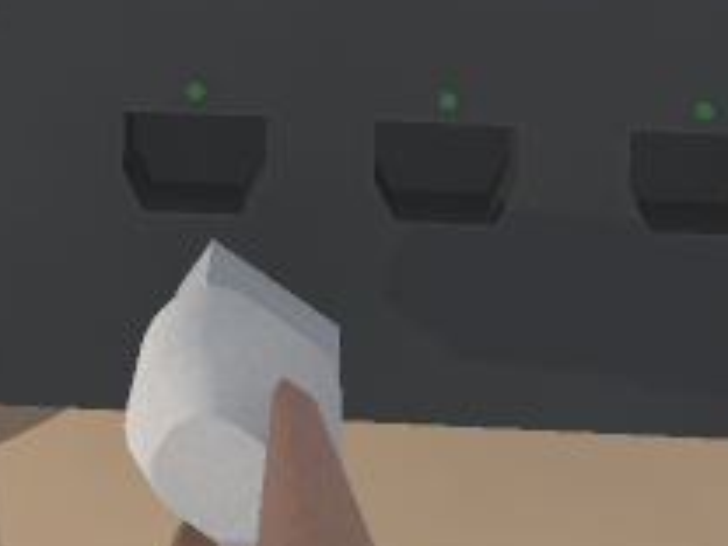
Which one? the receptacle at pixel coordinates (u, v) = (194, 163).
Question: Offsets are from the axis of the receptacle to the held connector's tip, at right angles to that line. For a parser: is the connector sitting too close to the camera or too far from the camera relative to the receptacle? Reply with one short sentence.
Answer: It is too far from the camera.
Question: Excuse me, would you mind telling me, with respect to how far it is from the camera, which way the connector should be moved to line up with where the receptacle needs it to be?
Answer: Nearer the camera
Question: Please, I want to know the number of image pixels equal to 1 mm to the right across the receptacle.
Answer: 8.2
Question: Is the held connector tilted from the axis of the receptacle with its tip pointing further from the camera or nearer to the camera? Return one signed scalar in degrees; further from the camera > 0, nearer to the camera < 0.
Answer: -3
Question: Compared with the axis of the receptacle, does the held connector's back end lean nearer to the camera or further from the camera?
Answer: further
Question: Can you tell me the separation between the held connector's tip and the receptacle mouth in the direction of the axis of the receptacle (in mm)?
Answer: 12
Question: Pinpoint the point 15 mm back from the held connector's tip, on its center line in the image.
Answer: (237, 402)
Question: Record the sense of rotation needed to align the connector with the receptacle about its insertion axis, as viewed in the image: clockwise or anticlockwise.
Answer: anticlockwise
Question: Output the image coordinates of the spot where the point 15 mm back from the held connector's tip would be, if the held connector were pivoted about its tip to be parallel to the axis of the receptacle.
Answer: (238, 394)
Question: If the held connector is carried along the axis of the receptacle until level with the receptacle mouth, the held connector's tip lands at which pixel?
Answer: (251, 277)
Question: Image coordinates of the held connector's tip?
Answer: (246, 323)
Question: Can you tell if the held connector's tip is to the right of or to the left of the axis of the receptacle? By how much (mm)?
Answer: 9 mm right
